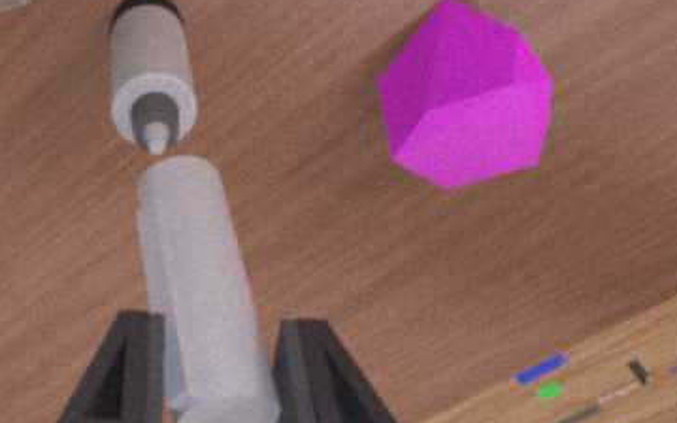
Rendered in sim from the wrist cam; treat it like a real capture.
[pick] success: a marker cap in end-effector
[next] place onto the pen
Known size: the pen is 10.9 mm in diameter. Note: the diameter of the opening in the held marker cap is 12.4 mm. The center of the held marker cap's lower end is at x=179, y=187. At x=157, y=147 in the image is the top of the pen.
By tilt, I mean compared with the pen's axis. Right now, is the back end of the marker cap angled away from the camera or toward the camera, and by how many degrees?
Away from the camera, 7 degrees
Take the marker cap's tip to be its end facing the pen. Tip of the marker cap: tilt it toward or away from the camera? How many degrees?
Away, 7°
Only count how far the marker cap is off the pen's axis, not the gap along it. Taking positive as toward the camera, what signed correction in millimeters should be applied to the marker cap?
-1.5 mm
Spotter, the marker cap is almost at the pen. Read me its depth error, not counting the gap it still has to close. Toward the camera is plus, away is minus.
+1.5 mm
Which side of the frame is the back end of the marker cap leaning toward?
Right
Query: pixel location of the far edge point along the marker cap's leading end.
x=181, y=216
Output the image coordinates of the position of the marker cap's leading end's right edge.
x=220, y=180
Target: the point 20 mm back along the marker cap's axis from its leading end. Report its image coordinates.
x=195, y=265
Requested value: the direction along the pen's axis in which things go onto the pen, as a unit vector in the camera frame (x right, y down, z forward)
[-0.04, -0.67, 0.74]
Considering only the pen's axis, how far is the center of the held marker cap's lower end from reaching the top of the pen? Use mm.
16.5 mm
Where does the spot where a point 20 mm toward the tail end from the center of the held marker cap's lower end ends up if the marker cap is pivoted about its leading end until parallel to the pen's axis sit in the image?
x=187, y=256
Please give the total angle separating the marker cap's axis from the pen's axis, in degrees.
8 deg
